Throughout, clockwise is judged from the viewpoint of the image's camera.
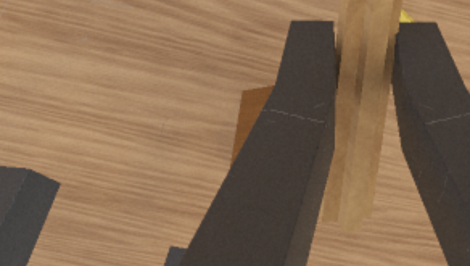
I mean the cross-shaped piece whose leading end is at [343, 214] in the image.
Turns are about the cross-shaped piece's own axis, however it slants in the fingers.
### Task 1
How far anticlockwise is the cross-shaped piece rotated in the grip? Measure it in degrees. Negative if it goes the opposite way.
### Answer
17
